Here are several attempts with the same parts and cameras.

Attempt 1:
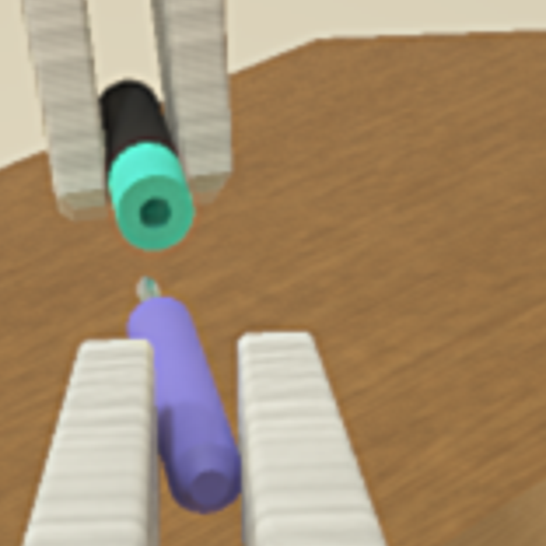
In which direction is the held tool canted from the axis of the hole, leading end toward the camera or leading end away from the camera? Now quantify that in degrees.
Away, 4°
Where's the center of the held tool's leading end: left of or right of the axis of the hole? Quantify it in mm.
Left, 3.1 mm

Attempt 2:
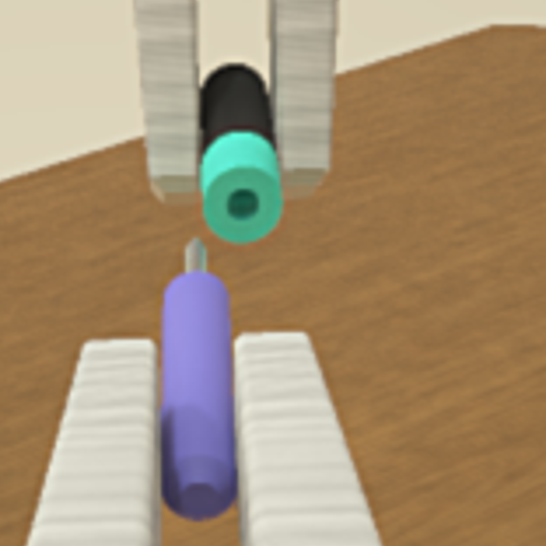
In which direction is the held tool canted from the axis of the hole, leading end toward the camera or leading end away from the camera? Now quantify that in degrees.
Toward, 1°
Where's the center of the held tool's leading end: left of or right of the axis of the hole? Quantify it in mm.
Left, 5.5 mm
